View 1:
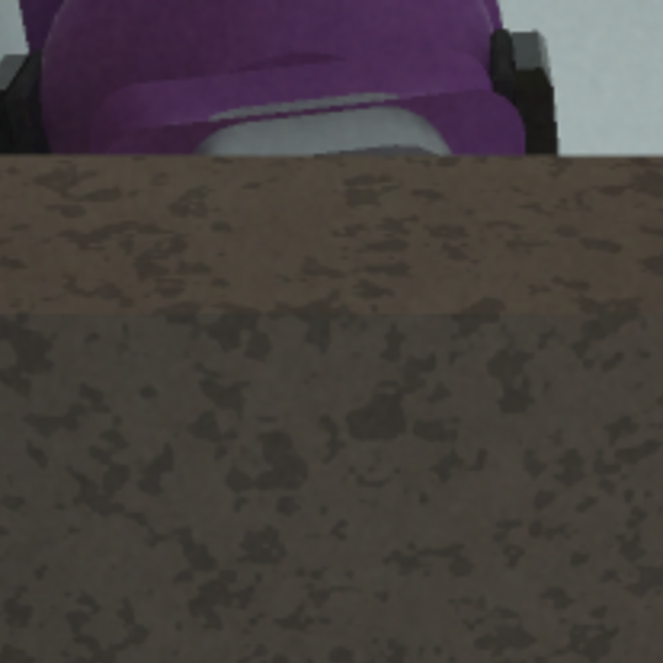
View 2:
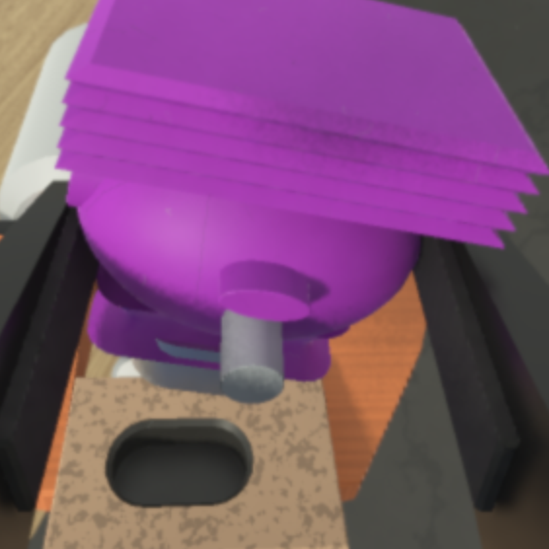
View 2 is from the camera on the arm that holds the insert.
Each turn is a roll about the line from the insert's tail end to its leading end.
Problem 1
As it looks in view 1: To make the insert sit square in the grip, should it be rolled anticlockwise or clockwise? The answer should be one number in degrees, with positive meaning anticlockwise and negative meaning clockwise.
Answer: 0.8
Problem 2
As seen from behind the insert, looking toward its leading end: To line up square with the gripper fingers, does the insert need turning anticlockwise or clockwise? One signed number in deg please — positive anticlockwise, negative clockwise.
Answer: -0.8
